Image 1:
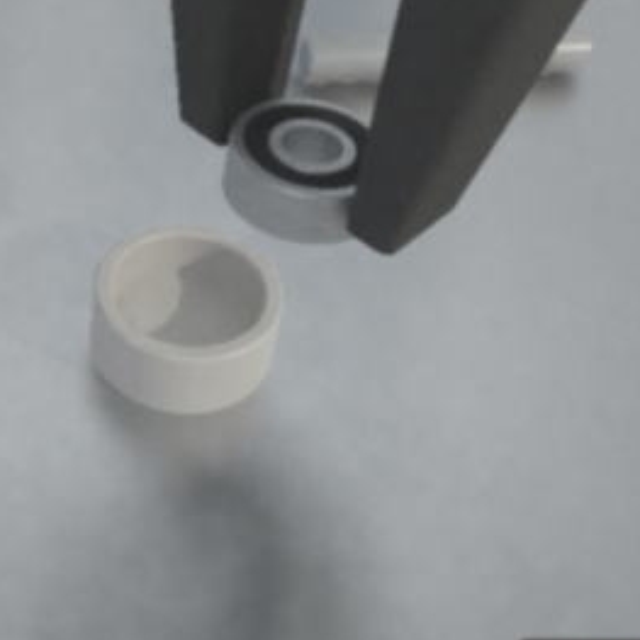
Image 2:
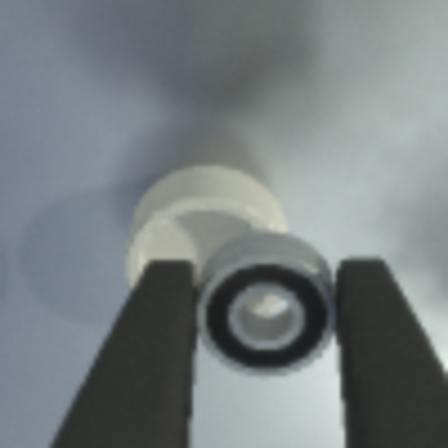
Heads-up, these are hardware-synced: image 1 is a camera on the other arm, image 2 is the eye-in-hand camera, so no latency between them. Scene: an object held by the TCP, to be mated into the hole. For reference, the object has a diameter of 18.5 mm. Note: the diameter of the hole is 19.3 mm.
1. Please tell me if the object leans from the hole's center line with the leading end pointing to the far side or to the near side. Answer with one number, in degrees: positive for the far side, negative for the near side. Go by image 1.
-3
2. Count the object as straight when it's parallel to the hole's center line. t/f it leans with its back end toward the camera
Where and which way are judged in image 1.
false
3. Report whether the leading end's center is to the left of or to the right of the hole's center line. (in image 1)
Right
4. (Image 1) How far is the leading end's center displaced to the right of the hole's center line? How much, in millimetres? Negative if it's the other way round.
11
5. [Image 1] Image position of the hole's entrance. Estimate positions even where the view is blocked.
[188, 287]
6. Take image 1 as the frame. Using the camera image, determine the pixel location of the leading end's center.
[301, 191]
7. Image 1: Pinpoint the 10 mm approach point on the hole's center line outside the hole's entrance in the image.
[196, 229]
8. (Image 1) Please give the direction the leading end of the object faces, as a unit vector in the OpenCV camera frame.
[-0.08, 0.73, 0.68]
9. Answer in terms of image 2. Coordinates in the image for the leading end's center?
[266, 293]
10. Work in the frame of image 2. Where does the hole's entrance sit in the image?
[206, 269]
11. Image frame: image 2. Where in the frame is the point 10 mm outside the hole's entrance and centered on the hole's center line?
[204, 305]
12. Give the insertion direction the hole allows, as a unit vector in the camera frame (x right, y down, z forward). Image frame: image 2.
[-0.02, -0.45, 0.89]
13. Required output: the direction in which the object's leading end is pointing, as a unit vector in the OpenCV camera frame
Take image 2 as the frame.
[-0.01, -0.40, 0.91]
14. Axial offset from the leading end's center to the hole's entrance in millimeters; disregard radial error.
18 mm
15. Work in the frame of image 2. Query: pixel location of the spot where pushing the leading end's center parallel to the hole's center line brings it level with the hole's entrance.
[266, 227]
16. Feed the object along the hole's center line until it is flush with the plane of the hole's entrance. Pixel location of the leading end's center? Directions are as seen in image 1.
[277, 299]
